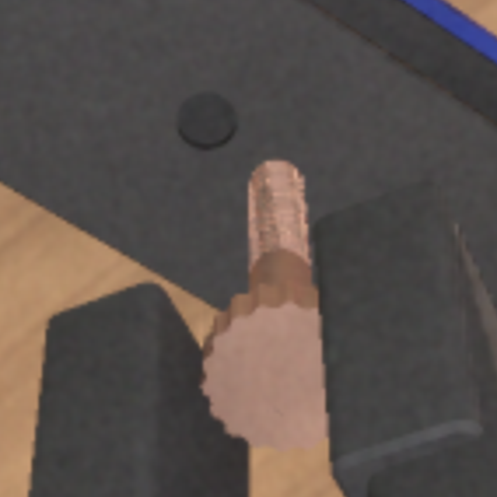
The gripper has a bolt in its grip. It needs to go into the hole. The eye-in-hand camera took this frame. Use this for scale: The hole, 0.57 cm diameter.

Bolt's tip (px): [276, 184]
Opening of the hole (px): [206, 121]
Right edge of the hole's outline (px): [237, 120]
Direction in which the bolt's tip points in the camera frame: [0.00, -0.47, 0.88]
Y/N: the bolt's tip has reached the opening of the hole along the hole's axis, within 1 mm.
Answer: No
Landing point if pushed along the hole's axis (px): [274, 154]
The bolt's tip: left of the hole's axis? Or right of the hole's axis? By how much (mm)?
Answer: Right, 6.3 mm
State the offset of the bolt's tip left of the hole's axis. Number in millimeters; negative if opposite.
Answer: -6.3
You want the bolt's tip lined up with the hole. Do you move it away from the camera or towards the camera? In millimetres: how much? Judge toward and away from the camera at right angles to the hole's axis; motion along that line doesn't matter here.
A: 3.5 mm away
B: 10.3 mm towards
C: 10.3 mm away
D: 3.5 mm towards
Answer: D
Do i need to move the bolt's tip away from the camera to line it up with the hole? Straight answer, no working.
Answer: No
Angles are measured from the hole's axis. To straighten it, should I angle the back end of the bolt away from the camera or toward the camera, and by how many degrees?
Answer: Away from the camera, 2 degrees
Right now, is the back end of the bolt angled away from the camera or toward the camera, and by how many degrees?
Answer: Toward the camera, 2 degrees
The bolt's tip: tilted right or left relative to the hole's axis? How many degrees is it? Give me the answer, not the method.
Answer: 0 degrees
